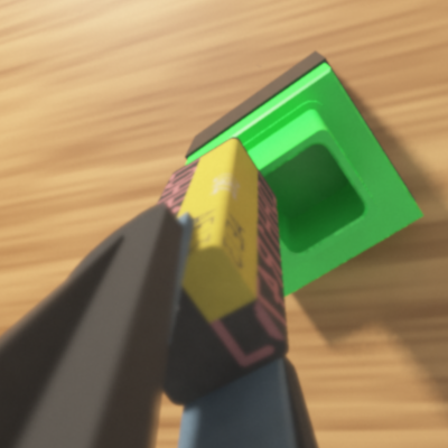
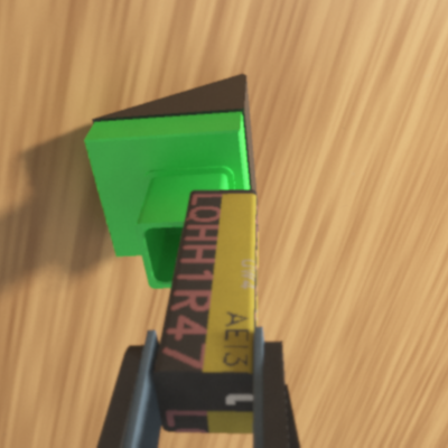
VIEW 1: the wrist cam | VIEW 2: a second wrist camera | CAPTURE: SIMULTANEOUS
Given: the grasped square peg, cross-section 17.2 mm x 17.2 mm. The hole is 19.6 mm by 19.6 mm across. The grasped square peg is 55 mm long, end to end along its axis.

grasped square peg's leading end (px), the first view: [223, 188]
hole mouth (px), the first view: [307, 201]
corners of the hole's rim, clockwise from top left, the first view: [244, 190], [321, 139], [370, 212], [294, 258]
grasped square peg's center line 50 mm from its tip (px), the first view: [199, 307]
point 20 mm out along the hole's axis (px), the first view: [316, 237]
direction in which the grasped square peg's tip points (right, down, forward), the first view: [0.05, -0.35, 0.93]
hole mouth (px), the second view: [183, 256]
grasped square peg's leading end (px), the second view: [224, 217]
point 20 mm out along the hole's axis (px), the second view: [173, 309]
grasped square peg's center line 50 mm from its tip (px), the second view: [208, 378]
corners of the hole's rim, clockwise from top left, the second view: [142, 229], [214, 226], [222, 281], [155, 283]
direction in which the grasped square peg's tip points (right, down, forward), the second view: [0.05, -0.53, 0.84]
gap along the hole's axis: 0.6 mm
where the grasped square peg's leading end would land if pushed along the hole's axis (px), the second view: [224, 215]
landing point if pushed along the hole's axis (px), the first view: [223, 187]

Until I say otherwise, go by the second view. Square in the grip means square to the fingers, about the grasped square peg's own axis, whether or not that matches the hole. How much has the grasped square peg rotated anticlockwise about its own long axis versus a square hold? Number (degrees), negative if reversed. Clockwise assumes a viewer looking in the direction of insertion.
-3

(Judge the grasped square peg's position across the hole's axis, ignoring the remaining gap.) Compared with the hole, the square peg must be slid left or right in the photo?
Left

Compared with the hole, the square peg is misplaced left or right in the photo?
Right

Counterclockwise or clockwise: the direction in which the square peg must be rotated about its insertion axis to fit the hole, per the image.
counterclockwise

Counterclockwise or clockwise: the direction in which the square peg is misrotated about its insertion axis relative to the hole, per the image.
clockwise

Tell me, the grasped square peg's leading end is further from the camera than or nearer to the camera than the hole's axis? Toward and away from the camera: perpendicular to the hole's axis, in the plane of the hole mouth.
nearer

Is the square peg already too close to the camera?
Yes

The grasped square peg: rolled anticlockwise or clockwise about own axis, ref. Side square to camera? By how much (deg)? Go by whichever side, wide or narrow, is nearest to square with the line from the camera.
anticlockwise, 7°

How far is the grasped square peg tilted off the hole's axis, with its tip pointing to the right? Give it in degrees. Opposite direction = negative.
0

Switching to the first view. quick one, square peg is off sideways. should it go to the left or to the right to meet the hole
to the right
